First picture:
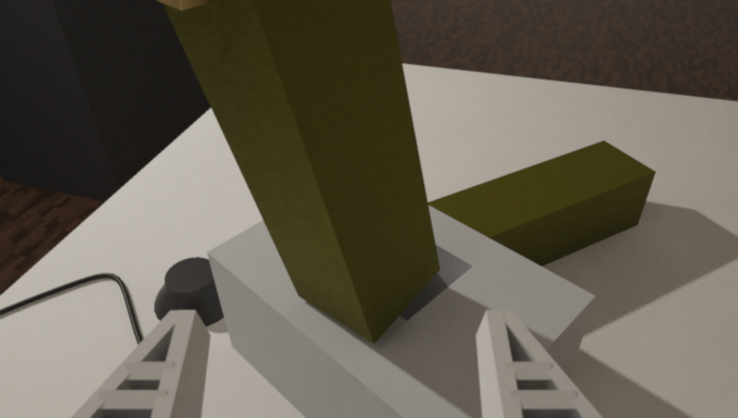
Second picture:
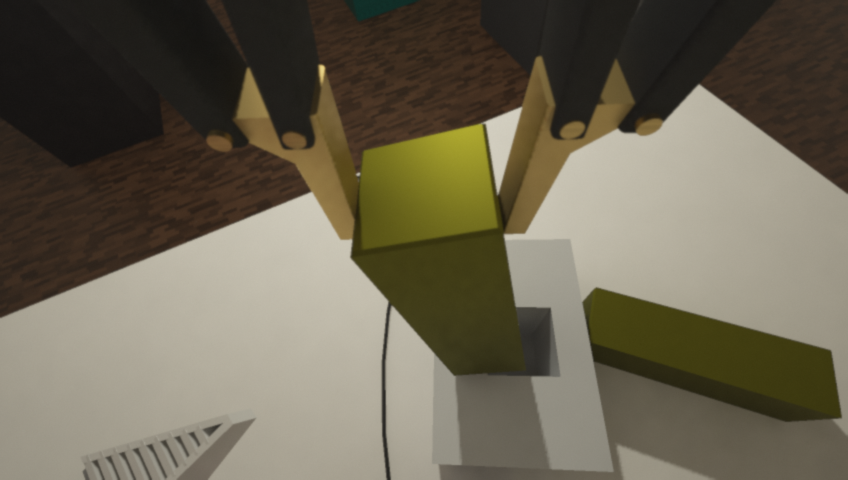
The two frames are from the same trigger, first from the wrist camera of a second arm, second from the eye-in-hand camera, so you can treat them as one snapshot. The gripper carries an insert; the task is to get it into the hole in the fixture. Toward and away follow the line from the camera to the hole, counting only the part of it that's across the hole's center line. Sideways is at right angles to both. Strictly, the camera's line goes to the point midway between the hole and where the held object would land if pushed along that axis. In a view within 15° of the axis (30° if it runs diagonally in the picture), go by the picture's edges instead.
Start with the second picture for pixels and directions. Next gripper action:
Swing the insert's back end 11° right, pivoting on its tip. Twist it 3° clockwise, as seen from its back end. Shift the insert 19 mm right and 10 mm to the far side. Then guide it straight in.
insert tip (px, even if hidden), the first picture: [369, 284]
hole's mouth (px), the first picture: [403, 267]
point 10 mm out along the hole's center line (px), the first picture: [403, 250]
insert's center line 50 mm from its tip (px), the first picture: [340, 194]
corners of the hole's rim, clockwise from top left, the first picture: [334, 269], [400, 223], [472, 266], [407, 321]
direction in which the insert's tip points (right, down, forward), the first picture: [0.20, 0.71, 0.67]
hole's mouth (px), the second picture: [520, 340]
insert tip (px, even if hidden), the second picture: [485, 338]
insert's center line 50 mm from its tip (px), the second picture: [472, 307]
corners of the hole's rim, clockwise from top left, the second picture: [484, 307], [550, 307], [560, 376], [487, 375]
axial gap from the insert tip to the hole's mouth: 6 mm
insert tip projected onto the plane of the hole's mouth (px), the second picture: [485, 341]
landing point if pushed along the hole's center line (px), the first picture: [369, 295]
